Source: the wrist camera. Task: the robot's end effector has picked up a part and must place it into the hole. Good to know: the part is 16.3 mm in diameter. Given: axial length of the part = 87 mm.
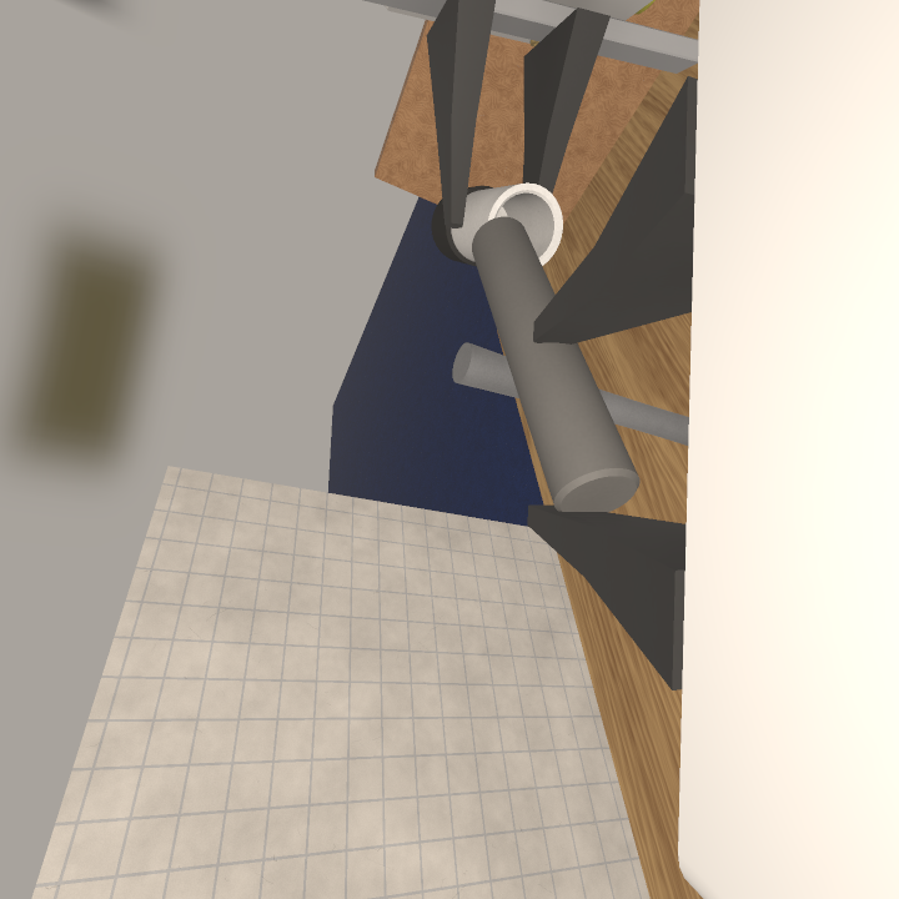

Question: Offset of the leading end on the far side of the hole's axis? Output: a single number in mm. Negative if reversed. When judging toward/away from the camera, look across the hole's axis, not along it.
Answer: -10
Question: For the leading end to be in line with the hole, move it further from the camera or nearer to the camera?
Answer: Further
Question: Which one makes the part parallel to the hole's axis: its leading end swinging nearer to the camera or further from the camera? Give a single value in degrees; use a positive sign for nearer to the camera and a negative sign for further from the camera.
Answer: +3
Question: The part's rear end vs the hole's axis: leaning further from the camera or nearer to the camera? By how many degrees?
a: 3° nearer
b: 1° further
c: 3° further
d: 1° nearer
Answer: a
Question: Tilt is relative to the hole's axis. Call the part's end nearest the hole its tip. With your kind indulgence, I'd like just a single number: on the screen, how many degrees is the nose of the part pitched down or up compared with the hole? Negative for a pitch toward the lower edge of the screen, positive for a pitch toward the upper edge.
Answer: +28°
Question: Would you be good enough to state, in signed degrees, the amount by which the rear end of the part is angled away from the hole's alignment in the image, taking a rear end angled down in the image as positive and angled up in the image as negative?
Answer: +28°
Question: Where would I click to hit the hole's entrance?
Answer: (525, 229)
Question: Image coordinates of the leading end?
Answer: (498, 242)
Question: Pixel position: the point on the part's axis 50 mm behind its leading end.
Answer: (544, 360)
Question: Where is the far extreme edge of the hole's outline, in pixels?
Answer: (555, 231)
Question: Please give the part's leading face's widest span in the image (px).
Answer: 51 px
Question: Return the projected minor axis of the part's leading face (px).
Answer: 43 px
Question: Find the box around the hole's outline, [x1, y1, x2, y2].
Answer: [495, 192, 555, 263]
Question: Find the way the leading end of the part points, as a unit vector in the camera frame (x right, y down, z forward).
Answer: [-0.15, -0.79, 0.60]
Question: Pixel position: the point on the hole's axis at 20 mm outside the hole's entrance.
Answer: (555, 230)
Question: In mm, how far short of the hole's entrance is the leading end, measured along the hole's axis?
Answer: 5 mm
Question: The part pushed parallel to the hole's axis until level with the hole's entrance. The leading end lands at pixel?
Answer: (492, 241)
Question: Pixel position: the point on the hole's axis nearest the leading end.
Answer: (532, 229)
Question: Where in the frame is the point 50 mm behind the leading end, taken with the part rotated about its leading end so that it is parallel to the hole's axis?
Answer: (585, 252)
